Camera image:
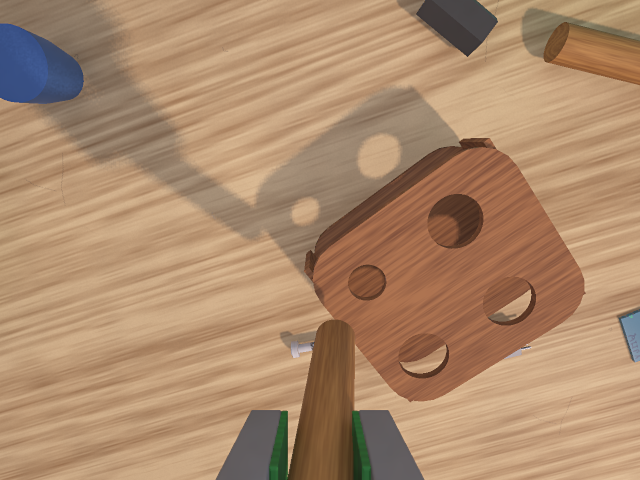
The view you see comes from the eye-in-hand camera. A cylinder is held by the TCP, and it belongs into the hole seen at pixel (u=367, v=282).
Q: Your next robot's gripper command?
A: Swing the cylinder's rear end 6 degrees to the right, pivoting on its leading end. Shift the cylinder 1.84 cm to the right and 1.59 cm nearer to the camera. Then push it straight in.
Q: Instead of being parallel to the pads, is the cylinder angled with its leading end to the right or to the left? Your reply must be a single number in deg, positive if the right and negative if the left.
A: 6
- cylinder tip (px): [335, 336]
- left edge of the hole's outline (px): [348, 286]
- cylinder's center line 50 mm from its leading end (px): [326, 424]
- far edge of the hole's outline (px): [370, 300]
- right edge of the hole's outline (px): [386, 279]
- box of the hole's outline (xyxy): [348, 264, 386, 300]
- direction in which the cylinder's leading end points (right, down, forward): [0.10, -0.30, 0.95]
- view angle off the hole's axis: 22 degrees
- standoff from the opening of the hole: 1.53 cm
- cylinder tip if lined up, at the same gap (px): [371, 296]
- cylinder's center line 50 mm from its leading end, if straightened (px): [342, 418]
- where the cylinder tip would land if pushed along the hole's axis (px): [334, 320]
